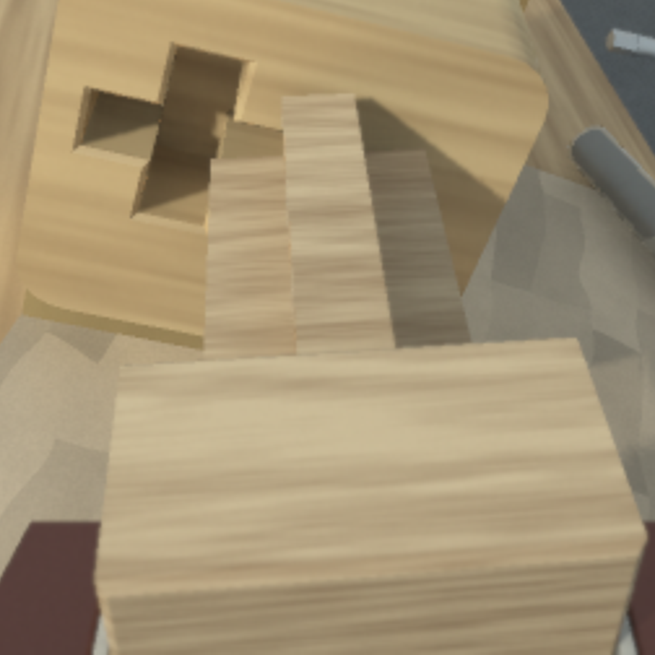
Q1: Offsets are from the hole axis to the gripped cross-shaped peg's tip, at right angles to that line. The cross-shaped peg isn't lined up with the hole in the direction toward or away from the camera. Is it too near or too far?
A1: Too far
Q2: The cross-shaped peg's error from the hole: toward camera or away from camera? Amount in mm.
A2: Away from camera, 2 mm.
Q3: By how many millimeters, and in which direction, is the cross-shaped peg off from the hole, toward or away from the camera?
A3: 2 mm away from the camera
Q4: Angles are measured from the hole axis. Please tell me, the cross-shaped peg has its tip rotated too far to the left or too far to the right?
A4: Too far to the left.
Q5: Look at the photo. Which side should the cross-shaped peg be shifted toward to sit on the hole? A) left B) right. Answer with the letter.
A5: A
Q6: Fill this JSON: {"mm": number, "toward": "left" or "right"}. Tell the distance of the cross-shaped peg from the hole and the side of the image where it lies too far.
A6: {"mm": 21, "toward": "right"}
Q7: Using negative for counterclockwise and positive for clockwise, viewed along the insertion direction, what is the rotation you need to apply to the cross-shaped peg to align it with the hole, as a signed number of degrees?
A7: +16°
